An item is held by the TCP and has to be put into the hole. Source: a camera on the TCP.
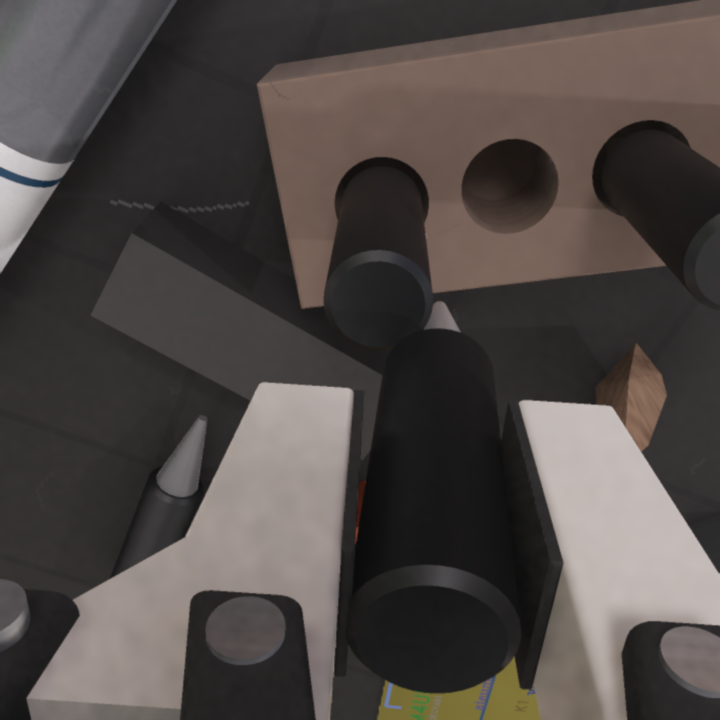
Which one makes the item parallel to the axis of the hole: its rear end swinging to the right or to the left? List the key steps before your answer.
Leading end at (439, 307)
50 mm back along its center line: (433, 541)
If it were straight, that would be at (471, 545)
The difference has a component of 35.0 px to the left
At about 11.31 px/mm, that's 35.0 / 11.31 = 3.1 mm
Its rear end leans asin(3.1 / 50) = 4° that way, so its leading end points to the right
Answer: Right

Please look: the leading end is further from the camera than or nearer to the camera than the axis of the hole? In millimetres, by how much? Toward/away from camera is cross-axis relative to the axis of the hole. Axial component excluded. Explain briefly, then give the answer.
Leading end at (439, 307), hole at (509, 187)
Gap along the axis ≈ 24.2 mm
Pushed straight in, it lands at (431, 249)
Its miss has a component of 35.1 px further from the camera
Scale that way ≈ 5.6 px/mm
Offset = 35.1 / 5.6 = 6.3 mm
Answer: Further, 6.3 mm

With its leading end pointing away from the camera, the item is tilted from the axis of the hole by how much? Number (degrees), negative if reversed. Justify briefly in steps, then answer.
If it were straight, the item would be seen about 25° from end-on
It's seen about 24° from end-on
Its rear end leans 25 - 24 = 1° nearer to the camera, so its leading end points further from the camera
Answer: +1

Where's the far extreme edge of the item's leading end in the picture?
(441, 313)

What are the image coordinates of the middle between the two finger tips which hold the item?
(429, 451)

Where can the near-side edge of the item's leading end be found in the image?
(437, 301)

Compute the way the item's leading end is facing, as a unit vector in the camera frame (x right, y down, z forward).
[0.10, -0.47, 0.88]

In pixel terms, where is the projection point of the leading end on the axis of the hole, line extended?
(533, 236)
